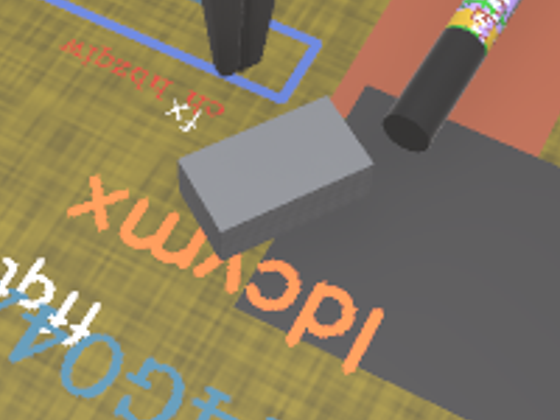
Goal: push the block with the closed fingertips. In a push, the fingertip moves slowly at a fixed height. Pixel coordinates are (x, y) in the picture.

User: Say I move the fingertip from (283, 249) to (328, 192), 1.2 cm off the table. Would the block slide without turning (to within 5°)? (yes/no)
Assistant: no
